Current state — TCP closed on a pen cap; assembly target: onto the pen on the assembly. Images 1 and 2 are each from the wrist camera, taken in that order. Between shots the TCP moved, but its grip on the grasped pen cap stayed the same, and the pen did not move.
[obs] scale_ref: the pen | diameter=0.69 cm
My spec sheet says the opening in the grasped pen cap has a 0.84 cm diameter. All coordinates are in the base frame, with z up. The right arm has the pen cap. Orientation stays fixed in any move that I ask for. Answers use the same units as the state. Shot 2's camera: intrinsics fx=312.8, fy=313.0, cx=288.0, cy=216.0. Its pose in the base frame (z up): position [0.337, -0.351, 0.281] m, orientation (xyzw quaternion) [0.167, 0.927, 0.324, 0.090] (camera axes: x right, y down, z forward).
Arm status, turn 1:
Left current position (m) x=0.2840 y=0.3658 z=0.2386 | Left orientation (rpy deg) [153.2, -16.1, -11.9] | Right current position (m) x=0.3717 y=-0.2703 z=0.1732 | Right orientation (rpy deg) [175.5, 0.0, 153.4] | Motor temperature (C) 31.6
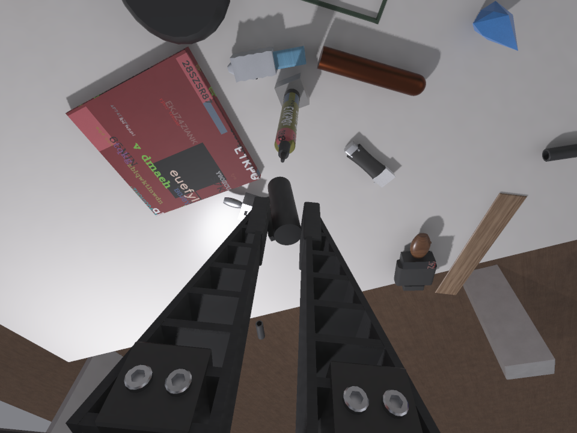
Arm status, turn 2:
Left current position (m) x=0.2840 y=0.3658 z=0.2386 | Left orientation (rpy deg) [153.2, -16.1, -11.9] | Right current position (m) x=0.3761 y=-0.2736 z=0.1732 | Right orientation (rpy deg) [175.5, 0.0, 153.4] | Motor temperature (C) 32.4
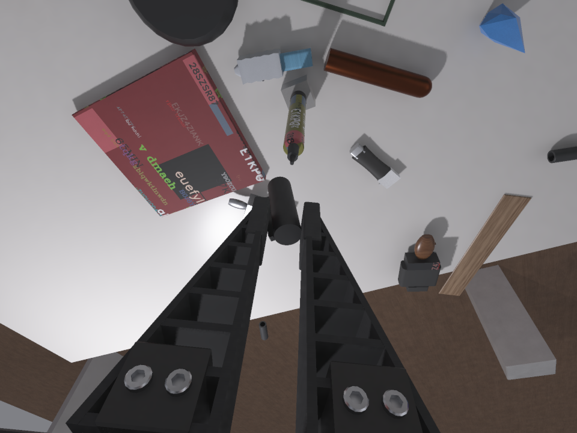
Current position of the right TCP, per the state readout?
x=0.3761 y=-0.2736 z=0.1732
